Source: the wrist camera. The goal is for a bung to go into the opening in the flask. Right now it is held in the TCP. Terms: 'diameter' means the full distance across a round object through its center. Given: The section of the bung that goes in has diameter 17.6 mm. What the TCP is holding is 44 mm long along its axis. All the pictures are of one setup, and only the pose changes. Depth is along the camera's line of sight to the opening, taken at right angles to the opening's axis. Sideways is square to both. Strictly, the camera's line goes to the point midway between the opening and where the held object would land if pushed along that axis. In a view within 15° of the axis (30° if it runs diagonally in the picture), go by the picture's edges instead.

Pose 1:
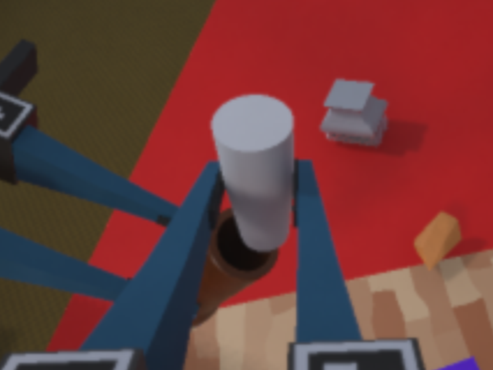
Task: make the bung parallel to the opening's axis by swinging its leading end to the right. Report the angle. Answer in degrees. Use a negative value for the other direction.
-29
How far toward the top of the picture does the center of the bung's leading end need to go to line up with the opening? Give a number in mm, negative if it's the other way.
1.7
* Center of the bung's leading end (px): (265, 230)

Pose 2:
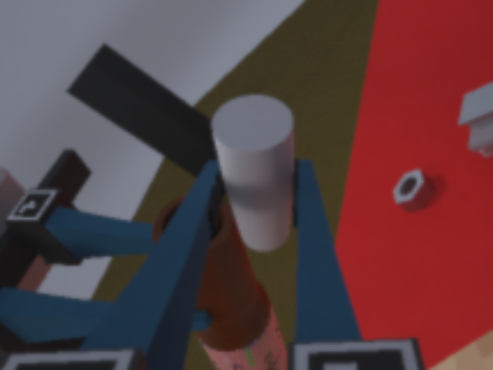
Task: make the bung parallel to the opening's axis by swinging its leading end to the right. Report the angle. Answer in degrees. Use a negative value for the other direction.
5
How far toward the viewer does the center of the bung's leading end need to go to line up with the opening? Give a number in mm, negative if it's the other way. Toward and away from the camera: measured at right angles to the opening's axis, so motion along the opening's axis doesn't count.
-12.5
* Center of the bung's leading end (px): (265, 230)

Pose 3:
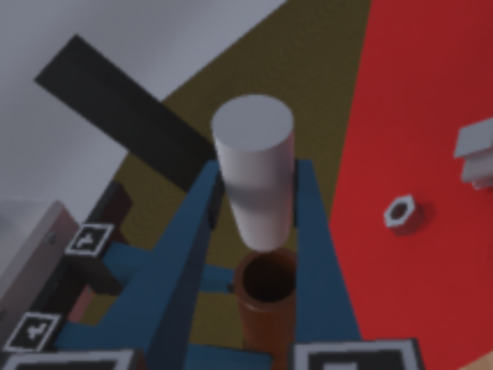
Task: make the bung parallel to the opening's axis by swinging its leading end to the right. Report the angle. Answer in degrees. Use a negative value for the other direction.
0
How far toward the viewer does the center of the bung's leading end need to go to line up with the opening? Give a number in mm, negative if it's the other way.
0.0
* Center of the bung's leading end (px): (265, 230)
